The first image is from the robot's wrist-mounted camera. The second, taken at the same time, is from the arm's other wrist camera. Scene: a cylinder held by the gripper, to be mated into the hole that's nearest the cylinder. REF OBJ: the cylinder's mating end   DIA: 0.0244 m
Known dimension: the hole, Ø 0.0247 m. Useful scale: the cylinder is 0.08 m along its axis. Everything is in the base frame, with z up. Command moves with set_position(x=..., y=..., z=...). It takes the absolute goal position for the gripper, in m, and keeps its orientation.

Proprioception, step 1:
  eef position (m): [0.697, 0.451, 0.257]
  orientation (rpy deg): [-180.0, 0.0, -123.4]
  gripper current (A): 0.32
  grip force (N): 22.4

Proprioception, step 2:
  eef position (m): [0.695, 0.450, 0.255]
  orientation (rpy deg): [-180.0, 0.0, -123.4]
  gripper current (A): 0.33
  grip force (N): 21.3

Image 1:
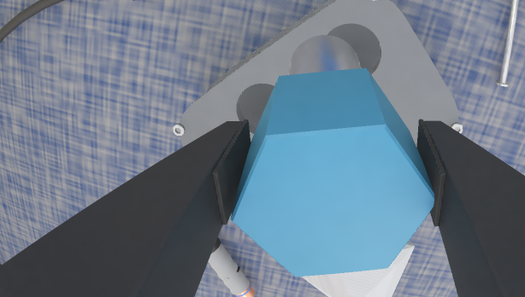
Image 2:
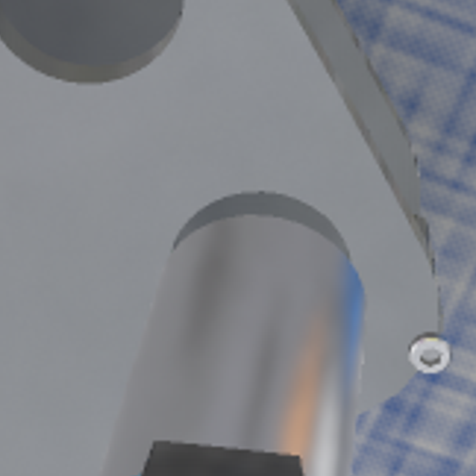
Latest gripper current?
0.33 A

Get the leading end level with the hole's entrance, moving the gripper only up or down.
set_position(x=0.695, y=0.450, z=0.233)

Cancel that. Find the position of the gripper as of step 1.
[0.697, 0.451, 0.257]
